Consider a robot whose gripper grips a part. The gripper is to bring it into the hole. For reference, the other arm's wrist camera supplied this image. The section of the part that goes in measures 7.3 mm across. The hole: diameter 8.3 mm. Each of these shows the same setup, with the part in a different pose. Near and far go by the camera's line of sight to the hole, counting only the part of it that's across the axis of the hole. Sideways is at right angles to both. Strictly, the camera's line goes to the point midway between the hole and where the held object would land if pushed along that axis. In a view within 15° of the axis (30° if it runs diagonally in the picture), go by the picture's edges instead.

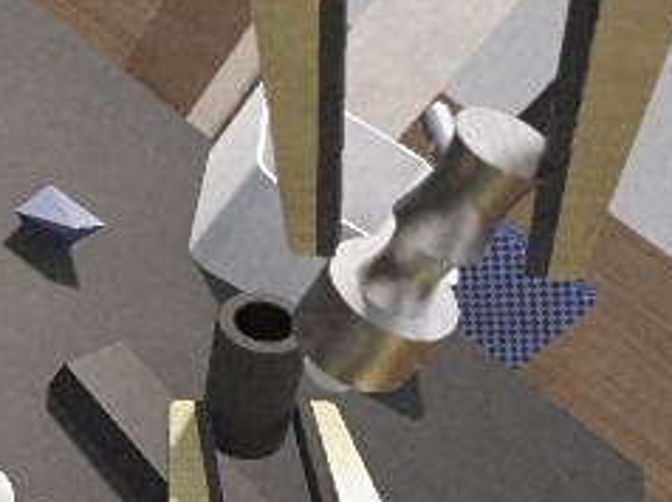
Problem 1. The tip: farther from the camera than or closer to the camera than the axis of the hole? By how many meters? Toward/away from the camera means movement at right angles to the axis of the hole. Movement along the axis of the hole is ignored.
0.0079 m closer

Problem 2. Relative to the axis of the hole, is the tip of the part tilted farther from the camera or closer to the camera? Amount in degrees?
0°

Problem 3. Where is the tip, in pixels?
[328, 370]

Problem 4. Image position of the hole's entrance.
[264, 321]

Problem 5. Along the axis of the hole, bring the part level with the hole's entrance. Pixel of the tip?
[326, 376]

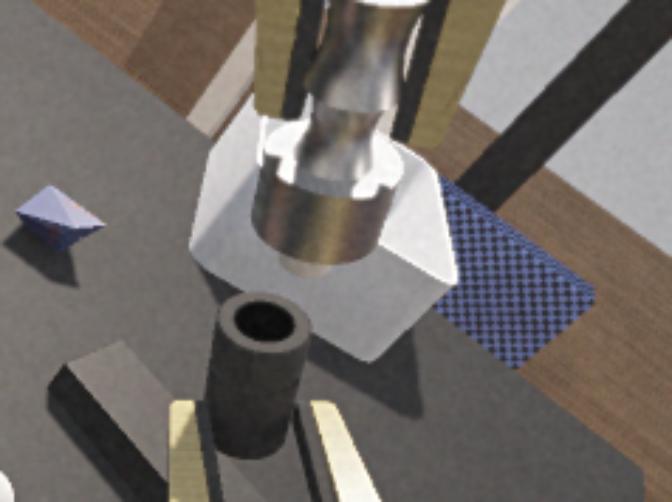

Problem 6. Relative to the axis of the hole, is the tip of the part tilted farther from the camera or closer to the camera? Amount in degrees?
1° farther

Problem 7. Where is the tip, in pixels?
[304, 260]

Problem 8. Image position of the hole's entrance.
[264, 321]

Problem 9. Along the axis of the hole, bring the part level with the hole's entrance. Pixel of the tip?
[290, 322]

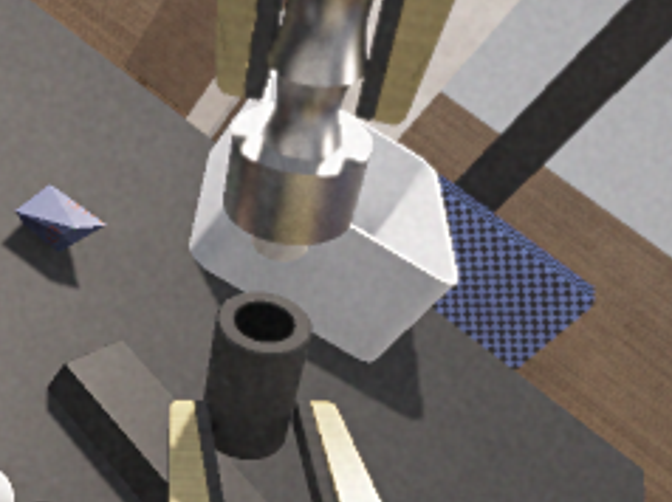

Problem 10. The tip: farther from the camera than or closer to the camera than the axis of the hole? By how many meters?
0.0000 m

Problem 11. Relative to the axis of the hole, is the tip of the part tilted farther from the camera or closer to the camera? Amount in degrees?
0°

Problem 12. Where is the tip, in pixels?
[279, 245]

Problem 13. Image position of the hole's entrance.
[264, 321]

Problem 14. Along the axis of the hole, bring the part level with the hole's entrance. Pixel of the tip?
[264, 321]

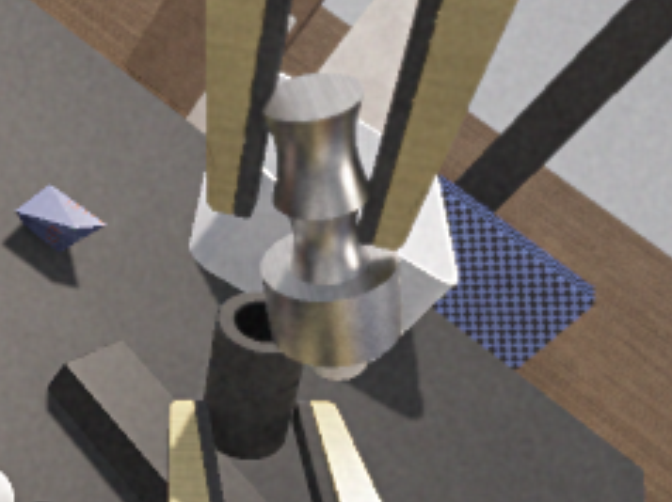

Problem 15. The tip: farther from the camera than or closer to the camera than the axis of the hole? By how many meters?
0.0059 m closer

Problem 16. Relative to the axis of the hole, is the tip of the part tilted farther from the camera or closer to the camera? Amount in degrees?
1° closer

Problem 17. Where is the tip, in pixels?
[339, 362]

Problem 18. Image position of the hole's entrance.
[264, 321]

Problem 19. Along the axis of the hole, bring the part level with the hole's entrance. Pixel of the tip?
[337, 368]

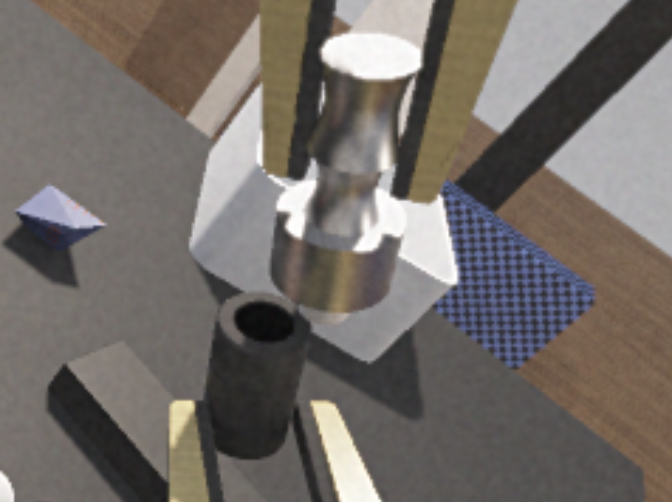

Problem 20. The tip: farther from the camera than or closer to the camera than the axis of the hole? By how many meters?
0.0050 m farther

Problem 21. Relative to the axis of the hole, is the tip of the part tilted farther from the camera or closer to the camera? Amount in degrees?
0°

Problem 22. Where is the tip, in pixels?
[322, 308]

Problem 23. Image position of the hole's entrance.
[264, 321]

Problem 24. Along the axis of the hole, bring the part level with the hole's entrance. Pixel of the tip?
[322, 310]
